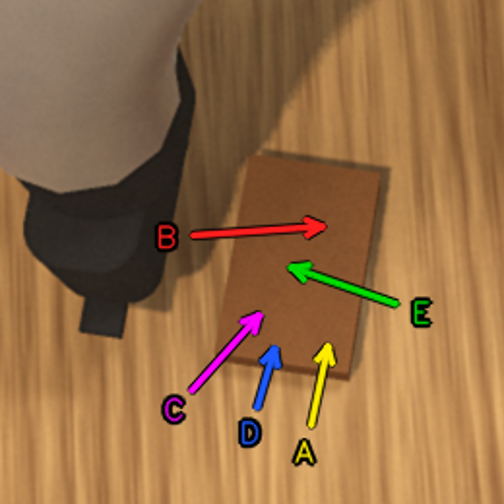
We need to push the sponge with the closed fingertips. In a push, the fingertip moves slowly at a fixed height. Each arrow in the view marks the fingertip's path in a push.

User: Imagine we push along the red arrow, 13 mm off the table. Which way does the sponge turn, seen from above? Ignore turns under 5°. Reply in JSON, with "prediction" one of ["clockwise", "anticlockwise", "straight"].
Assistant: {"prediction": "clockwise"}

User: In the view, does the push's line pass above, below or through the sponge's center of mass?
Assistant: Above it

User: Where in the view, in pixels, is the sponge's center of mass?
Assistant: [299, 268]

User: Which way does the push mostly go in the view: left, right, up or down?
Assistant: right

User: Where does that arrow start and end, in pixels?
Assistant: From [193, 235] to [322, 226]
